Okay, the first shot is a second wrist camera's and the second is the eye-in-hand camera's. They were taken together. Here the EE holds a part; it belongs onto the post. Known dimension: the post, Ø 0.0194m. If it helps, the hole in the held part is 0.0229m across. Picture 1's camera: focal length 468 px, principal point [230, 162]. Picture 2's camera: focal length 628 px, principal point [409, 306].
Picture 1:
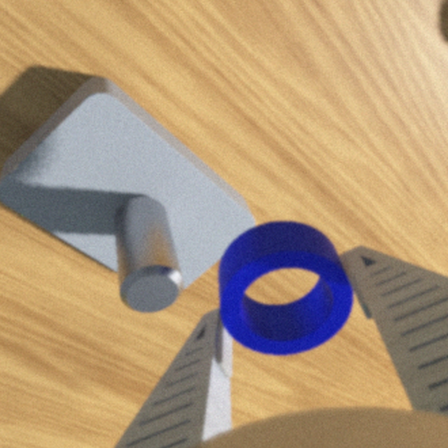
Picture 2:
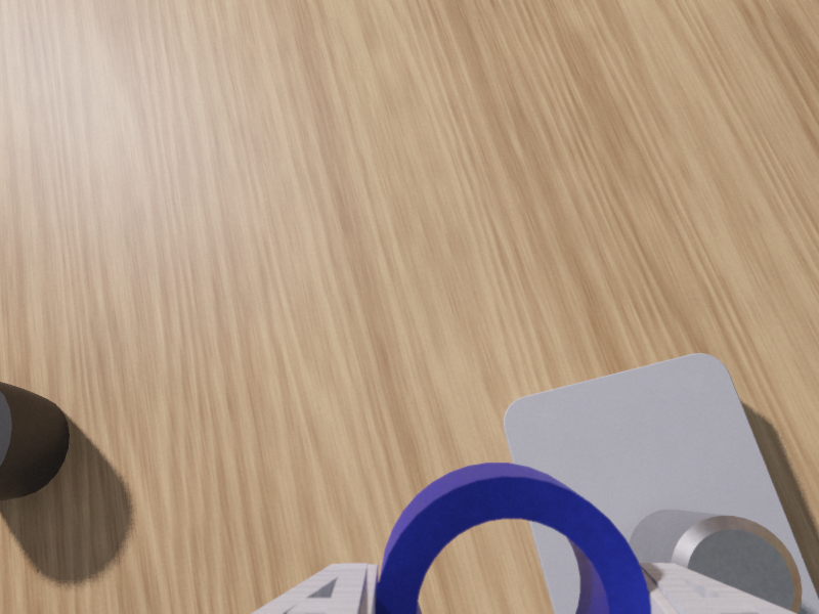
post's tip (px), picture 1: [152, 294]
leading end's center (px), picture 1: [278, 271]
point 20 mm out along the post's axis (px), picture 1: [161, 349]
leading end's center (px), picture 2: [498, 582]
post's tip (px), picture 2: [739, 581]
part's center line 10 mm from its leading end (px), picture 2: [508, 608]
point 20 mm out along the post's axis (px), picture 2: [796, 604]
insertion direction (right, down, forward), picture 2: [0.15, 0.28, 0.95]
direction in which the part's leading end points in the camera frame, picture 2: [0.01, 0.11, 0.99]
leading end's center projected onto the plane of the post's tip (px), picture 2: [499, 568]
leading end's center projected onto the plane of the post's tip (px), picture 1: [260, 235]
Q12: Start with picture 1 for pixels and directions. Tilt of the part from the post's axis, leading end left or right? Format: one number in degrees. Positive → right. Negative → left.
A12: 10
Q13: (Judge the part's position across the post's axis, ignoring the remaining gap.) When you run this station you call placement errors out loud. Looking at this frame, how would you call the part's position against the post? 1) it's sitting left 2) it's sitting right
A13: 2
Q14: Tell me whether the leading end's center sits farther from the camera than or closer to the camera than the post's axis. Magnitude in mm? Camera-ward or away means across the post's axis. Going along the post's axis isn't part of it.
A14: 8.6 mm closer
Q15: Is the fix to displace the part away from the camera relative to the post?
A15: Yes
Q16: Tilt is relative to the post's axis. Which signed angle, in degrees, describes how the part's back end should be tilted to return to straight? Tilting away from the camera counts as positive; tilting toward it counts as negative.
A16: +7°
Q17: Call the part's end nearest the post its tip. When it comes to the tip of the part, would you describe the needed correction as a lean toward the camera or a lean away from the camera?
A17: Toward
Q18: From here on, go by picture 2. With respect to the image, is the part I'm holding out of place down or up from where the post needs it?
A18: up
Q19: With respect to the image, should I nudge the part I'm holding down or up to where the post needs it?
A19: down
